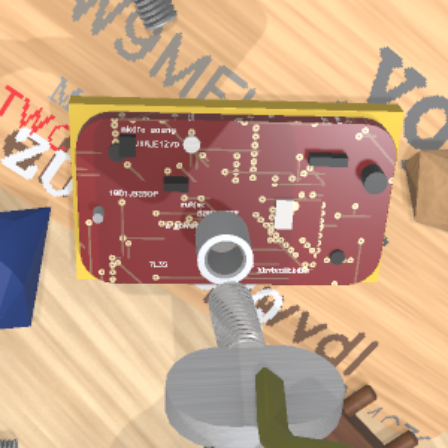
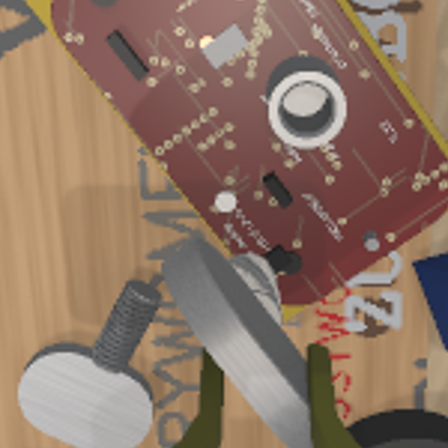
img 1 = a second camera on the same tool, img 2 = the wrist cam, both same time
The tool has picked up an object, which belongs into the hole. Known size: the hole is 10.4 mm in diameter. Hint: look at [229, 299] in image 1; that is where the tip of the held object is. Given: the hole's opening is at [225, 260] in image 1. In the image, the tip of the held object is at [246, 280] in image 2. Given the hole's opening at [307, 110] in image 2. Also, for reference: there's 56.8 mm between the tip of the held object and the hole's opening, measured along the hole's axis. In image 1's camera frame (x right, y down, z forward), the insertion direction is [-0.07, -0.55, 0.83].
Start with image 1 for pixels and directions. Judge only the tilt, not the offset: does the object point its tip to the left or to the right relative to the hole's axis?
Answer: left
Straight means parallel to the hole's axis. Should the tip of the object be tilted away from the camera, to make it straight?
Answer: Yes
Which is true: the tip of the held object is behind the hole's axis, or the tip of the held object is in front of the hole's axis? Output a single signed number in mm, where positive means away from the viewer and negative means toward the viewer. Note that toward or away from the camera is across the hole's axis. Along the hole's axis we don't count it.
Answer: -19.7
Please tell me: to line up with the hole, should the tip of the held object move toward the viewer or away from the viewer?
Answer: away
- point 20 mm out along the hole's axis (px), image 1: [230, 294]
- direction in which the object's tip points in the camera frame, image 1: [-0.14, -0.61, 0.78]
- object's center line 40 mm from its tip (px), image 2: [254, 362]
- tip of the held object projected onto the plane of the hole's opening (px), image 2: [242, 178]
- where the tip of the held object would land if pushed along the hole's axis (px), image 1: [215, 196]
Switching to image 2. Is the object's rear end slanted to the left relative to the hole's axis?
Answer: no
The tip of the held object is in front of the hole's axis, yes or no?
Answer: no
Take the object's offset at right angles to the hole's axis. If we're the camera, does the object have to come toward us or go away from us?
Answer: toward us
